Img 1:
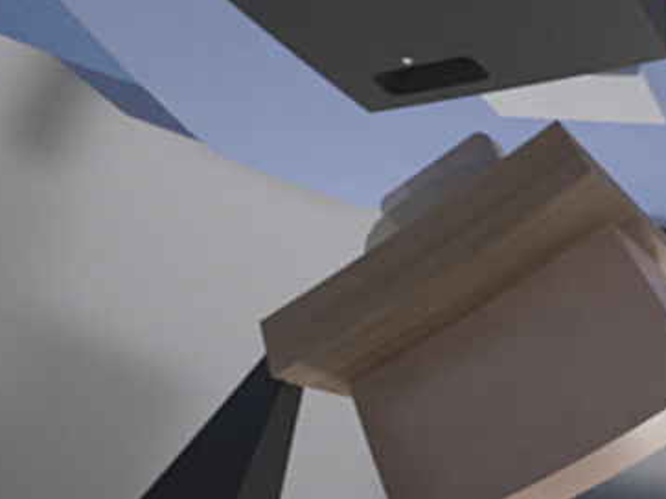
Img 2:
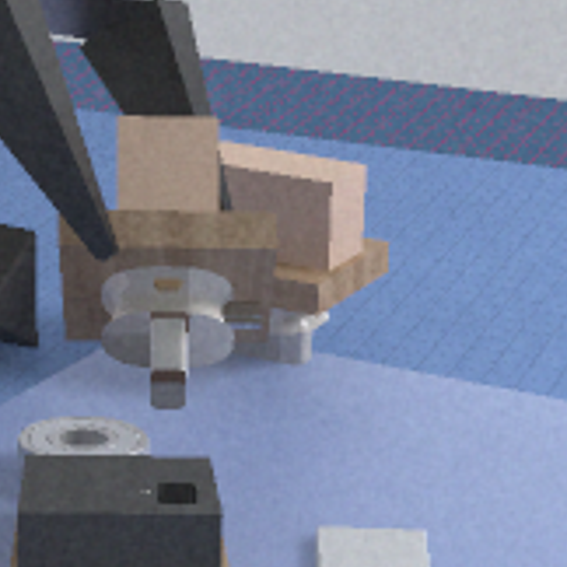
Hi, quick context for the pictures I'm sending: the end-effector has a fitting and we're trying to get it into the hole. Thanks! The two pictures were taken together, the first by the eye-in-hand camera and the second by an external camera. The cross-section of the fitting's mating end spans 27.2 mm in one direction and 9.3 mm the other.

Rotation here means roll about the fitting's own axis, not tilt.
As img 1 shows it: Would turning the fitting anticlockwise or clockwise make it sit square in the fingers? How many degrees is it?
clockwise, 29.9°
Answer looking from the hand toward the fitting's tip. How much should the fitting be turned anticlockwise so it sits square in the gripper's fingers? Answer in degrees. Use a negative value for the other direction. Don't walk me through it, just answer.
-29.9
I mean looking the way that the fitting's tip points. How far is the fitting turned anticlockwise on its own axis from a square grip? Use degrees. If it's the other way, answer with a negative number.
29.9
